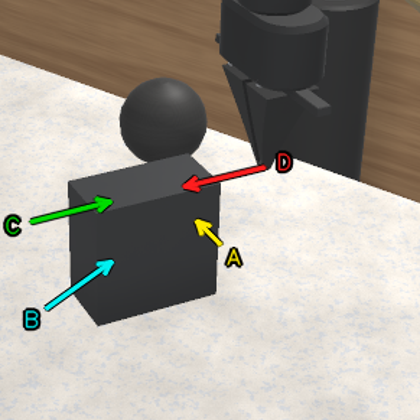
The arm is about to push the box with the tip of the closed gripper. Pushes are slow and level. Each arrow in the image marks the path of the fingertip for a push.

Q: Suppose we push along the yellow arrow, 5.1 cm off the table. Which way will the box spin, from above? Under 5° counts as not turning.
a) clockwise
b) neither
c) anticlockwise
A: c
